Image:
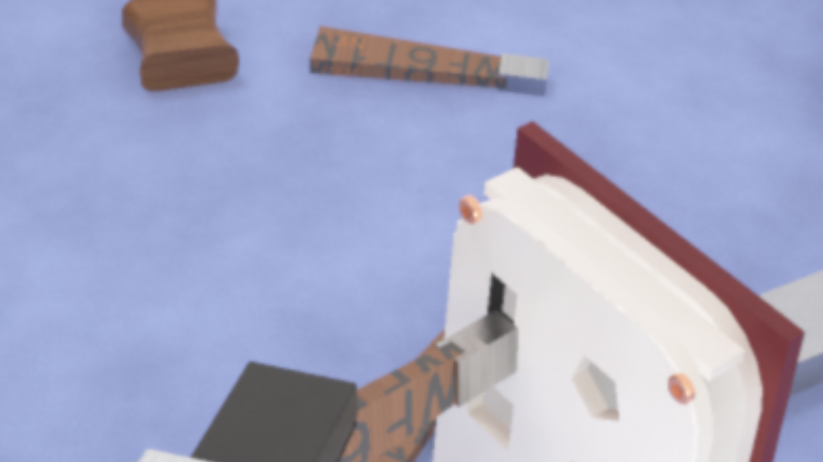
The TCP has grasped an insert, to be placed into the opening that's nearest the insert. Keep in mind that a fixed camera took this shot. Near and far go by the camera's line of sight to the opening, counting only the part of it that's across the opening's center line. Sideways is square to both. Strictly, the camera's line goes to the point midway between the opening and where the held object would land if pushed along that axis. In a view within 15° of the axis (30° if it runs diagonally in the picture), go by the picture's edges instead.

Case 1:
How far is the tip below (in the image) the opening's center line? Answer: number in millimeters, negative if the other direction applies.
6.6
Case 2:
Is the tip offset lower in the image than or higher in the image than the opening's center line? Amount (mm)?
Lower, 6.6 mm
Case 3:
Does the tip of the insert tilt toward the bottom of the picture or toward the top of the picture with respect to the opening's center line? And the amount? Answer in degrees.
Up, 2.4°
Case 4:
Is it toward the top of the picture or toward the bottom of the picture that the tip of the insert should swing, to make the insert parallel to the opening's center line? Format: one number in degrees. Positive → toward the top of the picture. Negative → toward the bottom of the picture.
-2.4
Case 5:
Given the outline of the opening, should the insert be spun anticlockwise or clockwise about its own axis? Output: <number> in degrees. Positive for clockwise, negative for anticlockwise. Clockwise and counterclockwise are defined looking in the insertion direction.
4.4
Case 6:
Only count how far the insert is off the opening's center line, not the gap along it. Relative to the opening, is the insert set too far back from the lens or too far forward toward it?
Too far back from the lens, 3.4 mm.
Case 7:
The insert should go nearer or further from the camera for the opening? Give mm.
Nearer, 3.4 mm.
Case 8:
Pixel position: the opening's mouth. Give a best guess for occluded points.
(501, 307)
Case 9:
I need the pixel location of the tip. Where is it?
(507, 340)
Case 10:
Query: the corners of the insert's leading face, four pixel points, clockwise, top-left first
(496, 310), (518, 327), (517, 369), (496, 352)
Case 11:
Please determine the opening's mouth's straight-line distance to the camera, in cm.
38.3 cm
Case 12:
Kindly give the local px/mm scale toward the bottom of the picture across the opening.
4.9
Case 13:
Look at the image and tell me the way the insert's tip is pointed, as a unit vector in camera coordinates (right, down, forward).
[0.76, -0.35, 0.55]
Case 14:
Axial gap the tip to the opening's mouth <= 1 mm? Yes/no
Yes
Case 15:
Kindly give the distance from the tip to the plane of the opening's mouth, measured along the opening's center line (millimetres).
0.4 mm
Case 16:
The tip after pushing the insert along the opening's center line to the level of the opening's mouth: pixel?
(508, 339)
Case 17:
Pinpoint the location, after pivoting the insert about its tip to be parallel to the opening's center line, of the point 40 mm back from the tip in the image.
(352, 422)
